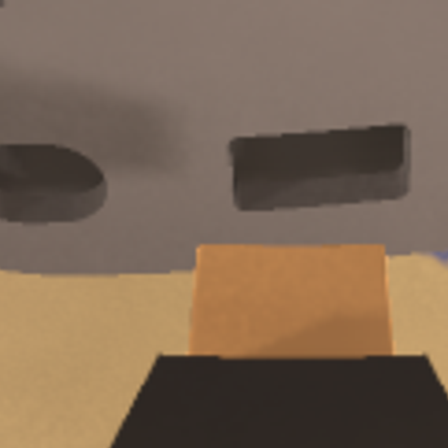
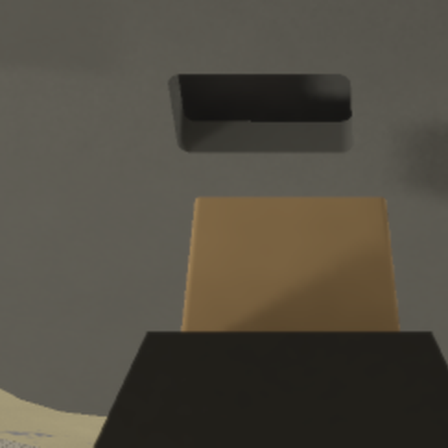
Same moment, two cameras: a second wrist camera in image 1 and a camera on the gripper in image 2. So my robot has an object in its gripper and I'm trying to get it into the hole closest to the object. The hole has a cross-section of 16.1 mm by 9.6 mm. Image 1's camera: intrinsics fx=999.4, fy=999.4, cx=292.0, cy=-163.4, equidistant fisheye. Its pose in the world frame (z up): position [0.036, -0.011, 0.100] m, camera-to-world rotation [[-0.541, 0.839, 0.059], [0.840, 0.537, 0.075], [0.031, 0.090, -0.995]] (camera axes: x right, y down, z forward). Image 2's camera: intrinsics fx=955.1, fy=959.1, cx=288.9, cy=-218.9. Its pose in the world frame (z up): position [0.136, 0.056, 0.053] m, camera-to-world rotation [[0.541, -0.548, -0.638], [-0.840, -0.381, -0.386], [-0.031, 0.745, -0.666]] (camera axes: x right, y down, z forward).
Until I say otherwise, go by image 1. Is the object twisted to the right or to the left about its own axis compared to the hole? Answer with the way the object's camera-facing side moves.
right

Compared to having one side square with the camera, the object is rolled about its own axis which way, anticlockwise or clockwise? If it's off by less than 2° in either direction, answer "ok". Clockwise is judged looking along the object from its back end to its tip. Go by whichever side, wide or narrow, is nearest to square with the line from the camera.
ok

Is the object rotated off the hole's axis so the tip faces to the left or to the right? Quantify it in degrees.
3° right

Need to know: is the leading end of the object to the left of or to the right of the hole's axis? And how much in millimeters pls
3.2 mm left

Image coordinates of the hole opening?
[320, 170]

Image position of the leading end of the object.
[291, 275]

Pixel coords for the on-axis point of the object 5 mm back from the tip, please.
[291, 325]

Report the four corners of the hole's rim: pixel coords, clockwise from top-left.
[224, 138], [411, 122], [409, 197], [235, 212]

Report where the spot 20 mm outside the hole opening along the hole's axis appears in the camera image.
[340, 353]

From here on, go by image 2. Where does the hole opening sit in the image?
[261, 114]

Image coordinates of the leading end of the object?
[290, 232]

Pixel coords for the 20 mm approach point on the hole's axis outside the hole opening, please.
[238, 332]

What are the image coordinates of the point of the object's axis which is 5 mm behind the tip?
[290, 291]

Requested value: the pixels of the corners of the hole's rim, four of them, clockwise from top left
[166, 74], [350, 73], [353, 153], [178, 152]

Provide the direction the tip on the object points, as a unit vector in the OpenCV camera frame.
[0.00, -0.45, 0.89]

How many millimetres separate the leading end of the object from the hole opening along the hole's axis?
11.9 mm

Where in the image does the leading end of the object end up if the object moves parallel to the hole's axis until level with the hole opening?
[297, 114]

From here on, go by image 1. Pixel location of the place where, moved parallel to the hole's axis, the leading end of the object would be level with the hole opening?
[283, 173]

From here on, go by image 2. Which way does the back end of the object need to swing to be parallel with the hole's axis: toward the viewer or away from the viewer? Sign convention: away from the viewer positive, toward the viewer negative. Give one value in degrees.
1
